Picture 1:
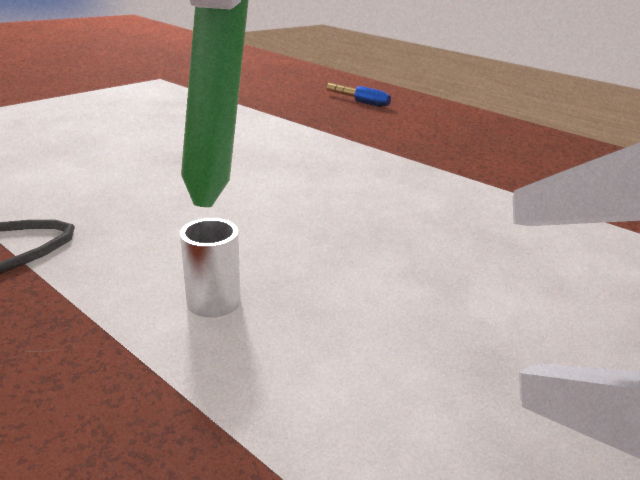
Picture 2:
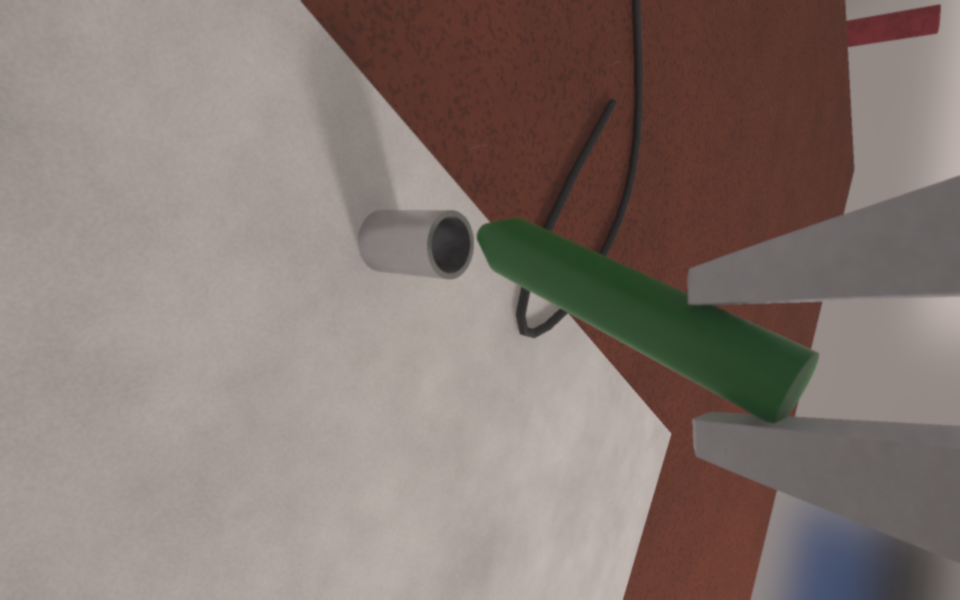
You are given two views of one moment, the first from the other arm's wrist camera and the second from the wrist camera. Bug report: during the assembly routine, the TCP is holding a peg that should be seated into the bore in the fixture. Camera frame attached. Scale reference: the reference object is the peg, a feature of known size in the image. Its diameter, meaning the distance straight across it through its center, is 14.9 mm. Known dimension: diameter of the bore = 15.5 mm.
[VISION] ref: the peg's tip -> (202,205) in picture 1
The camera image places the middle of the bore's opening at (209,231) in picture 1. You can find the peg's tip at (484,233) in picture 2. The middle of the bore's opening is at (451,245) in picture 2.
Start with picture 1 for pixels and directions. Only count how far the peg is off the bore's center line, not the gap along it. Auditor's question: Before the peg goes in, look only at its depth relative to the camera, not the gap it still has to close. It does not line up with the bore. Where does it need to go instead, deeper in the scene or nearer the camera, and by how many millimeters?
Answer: Deeper in the scene, 3 mm
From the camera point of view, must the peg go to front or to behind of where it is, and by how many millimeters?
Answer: To behind, 3 mm
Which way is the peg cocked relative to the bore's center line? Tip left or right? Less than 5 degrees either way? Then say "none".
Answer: left
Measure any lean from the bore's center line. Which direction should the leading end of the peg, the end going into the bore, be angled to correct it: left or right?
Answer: right
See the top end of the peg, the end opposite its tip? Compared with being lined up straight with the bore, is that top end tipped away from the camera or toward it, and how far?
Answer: Away from the camera, 16 degrees.
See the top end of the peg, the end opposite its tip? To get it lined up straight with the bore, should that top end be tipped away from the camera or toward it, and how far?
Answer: Toward the camera, 16 degrees.
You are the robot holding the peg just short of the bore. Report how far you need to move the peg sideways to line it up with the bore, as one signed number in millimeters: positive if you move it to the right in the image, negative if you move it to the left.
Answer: +1 mm
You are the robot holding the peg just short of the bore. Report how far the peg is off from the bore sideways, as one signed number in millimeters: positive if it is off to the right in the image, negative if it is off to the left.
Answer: -1 mm
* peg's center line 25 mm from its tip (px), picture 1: (210,124)
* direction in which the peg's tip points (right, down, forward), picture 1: [-0.14, 0.97, 0.21]
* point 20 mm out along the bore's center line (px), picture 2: (510,248)
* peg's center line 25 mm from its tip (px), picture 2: (558,270)
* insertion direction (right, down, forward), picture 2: [-0.77, -0.10, 0.63]
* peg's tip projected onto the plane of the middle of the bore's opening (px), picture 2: (452,232)
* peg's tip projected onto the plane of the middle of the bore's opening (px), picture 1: (205,236)
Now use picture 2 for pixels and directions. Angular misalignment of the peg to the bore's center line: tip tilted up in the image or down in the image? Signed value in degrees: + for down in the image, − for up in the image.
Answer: -18
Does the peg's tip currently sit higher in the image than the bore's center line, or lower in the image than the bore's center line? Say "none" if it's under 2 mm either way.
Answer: higher
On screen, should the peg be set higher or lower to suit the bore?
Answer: lower
